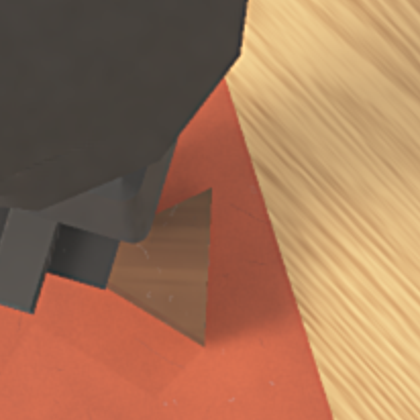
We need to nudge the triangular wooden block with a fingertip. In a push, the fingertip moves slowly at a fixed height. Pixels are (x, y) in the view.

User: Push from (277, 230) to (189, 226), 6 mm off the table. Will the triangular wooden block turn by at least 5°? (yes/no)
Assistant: yes
